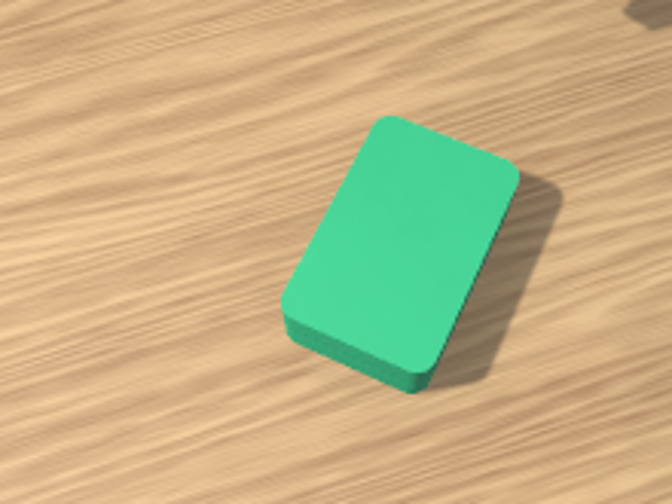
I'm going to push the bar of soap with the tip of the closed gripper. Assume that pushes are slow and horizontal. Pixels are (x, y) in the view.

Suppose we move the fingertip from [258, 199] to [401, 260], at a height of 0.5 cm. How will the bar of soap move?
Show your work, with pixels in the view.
In the view, it goes mostly right.
The center of mass is at [401, 252]. Projected to the push's height, it's at [400, 260].
The push's line passes through the center of mass.
Pushing right, through the center of mass, slides it with almost no turn.
Answer: It slides along with almost no turn.
